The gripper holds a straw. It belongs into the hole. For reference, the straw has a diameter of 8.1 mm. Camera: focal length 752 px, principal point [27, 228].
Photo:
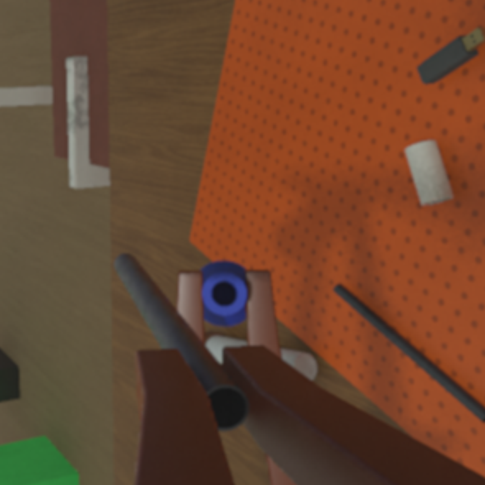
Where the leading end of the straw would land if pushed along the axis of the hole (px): [126, 264]
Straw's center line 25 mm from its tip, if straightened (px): [116, 261]
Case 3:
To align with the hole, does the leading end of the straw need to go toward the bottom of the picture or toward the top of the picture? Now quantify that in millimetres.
10.0 mm down
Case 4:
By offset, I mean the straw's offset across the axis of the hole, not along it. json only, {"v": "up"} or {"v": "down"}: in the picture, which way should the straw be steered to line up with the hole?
{"v": "down"}
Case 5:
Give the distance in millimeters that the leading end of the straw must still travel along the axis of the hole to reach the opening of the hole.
Unclear from nearly end-on: probably 0 to 11 mm. A look from the side would settle it.
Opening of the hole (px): [224, 293]
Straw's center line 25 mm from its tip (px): [135, 278]
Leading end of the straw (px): [125, 264]
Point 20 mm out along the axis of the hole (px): [224, 293]
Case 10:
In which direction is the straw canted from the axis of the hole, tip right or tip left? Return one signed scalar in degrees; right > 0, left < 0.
-14
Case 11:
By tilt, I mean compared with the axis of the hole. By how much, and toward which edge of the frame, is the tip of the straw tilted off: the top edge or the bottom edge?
12° toward the top edge
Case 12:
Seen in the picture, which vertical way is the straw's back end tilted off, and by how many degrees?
Down, 12°
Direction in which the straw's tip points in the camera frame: [0.01, -0.13, 0.99]
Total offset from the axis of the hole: 34.1 mm
